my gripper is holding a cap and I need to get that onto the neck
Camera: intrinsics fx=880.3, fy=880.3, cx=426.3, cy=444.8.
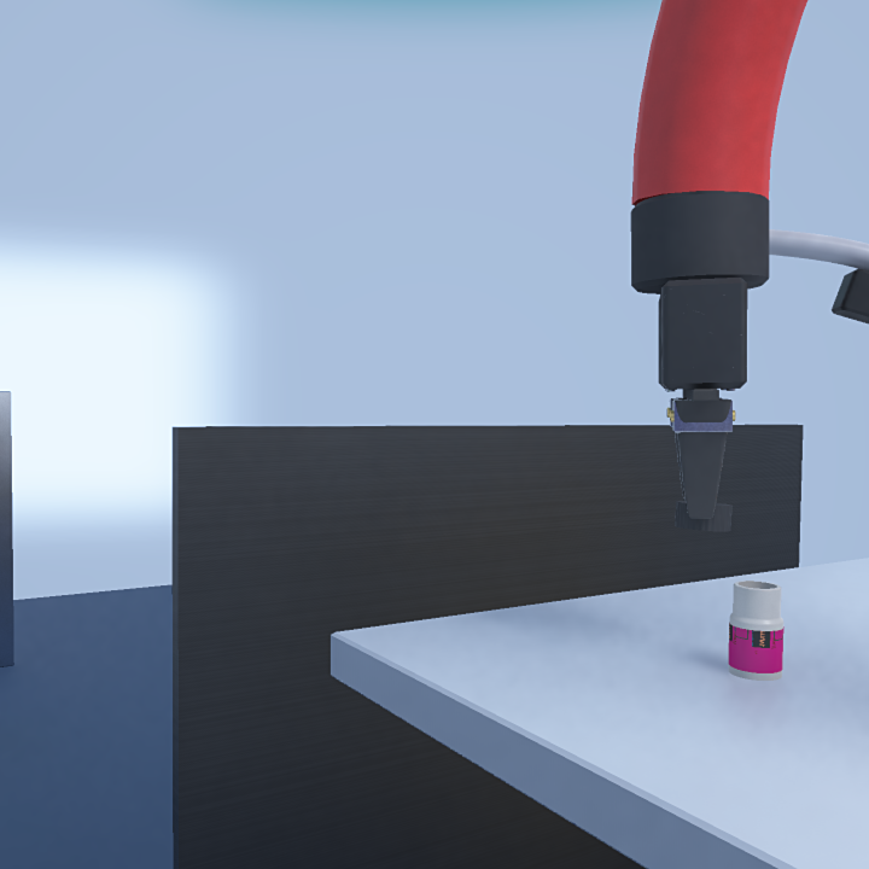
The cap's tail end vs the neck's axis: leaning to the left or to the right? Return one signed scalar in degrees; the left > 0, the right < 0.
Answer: -2

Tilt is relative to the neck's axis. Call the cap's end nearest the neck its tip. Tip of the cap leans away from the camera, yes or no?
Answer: No

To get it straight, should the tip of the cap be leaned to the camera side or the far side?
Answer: Lean it 3° to the far side.
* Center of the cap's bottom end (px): [702, 528]
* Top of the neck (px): [757, 585]
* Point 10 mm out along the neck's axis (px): [757, 567]
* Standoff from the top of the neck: 29 mm
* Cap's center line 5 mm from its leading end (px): [702, 519]
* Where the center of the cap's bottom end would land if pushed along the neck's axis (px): [701, 578]
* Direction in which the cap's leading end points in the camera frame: [-0.06, 1.00, 0.01]

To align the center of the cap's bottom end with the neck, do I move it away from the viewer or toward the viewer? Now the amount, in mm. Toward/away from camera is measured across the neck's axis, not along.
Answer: Can't tell exactly from this view: probably between 11 mm toward and 5 mm away. I'd look again from closer, or from another side.
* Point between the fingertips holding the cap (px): [698, 513]
